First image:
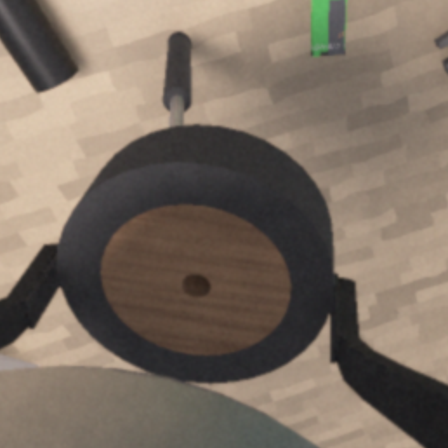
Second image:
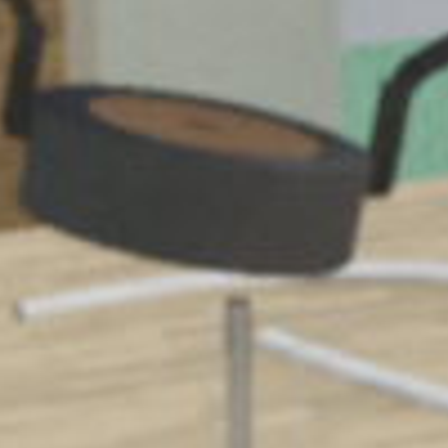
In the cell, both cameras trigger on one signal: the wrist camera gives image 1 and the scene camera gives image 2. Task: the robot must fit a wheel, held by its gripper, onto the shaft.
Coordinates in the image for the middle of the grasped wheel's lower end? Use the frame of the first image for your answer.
(210, 235)

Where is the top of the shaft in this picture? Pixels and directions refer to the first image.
(173, 203)

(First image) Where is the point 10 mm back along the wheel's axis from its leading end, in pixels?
(202, 262)

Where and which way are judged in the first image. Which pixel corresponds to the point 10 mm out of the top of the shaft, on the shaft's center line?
(172, 227)

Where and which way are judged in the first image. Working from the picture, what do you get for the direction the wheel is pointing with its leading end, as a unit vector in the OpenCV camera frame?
[0.03, -0.49, 0.87]

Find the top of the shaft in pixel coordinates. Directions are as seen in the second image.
(237, 301)

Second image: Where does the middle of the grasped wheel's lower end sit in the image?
(183, 231)

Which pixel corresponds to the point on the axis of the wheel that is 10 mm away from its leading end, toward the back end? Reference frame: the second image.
(195, 171)

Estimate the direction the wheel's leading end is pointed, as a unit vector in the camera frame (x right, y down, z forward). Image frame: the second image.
[-0.18, 0.97, 0.18]

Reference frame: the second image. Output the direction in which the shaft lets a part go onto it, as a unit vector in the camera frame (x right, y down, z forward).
[0.02, 0.98, 0.21]

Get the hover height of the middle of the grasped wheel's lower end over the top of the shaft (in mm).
11.7

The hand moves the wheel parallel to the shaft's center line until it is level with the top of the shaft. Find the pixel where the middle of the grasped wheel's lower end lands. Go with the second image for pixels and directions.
(184, 301)

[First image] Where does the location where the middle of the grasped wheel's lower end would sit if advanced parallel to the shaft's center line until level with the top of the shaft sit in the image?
(209, 208)

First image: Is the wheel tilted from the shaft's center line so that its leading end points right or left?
right

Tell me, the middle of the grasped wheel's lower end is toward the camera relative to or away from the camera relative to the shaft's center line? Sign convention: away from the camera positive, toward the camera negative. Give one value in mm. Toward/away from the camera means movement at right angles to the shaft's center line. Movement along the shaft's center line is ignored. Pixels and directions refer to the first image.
1.5

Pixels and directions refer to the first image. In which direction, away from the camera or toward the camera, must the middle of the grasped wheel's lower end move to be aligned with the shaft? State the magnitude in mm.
1.5 mm toward

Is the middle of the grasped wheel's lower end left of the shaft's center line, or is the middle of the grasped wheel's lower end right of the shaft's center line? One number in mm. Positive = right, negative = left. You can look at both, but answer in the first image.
8.4

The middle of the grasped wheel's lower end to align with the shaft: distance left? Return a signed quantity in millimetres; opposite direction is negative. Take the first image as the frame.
8.4

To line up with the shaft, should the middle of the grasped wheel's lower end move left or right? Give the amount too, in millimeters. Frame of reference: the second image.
8.5 mm right

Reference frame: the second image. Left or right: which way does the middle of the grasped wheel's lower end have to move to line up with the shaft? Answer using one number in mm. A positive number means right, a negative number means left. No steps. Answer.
8.5
